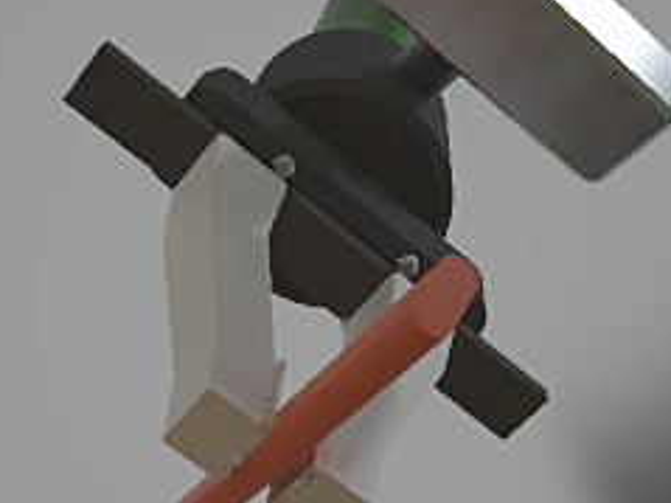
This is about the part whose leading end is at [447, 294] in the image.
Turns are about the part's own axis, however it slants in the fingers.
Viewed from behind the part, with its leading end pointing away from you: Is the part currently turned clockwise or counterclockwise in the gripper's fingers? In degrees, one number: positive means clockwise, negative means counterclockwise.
-10
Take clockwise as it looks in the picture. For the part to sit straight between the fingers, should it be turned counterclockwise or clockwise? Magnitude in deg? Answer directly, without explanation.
10 degrees counterclockwise
